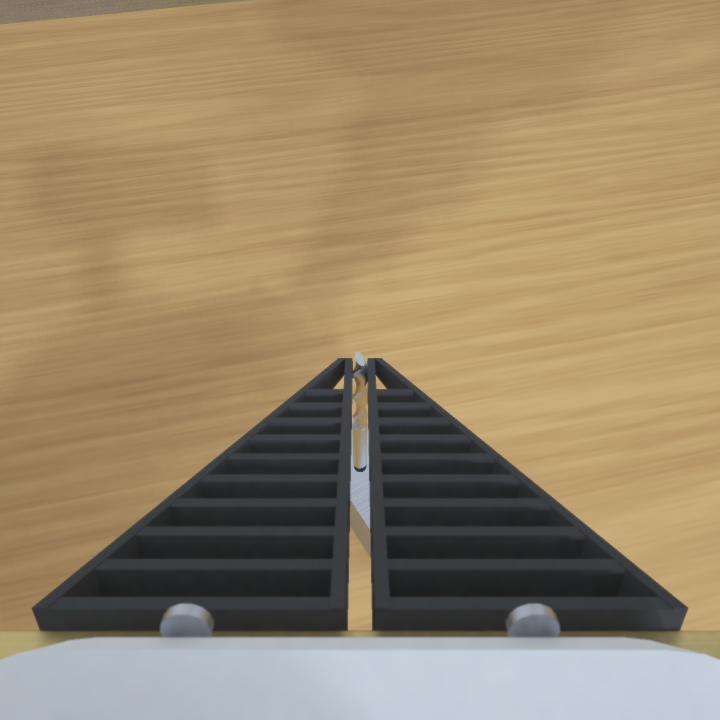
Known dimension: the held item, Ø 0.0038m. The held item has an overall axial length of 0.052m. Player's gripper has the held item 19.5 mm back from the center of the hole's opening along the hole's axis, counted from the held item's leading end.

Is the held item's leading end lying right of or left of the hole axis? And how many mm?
0 mm

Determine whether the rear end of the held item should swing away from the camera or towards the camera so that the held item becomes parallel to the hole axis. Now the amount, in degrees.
0°

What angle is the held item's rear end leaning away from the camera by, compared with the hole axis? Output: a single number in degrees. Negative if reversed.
0

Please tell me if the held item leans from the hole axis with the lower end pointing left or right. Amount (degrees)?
0°

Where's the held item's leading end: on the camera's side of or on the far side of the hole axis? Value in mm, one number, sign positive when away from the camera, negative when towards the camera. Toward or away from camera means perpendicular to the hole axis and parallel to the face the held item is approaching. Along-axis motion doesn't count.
-8

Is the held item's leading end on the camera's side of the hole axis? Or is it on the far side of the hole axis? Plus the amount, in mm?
camera's side, 8 mm

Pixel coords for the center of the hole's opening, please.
(360, 466)

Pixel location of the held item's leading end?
(359, 462)

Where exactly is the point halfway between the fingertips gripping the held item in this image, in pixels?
(360, 365)

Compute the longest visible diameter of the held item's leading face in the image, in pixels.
13 px

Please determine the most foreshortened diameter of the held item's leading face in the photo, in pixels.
12 px

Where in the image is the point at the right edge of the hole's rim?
(366, 466)

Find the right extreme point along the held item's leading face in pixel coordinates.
(366, 462)

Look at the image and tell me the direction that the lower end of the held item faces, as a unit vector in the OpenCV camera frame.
[0.00, 0.57, 0.83]

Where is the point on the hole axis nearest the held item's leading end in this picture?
(360, 438)

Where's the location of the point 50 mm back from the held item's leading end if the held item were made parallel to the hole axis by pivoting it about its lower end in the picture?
(359, 364)

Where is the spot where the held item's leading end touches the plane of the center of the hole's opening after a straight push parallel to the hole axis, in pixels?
(359, 488)

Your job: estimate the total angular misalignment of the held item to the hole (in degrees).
0°
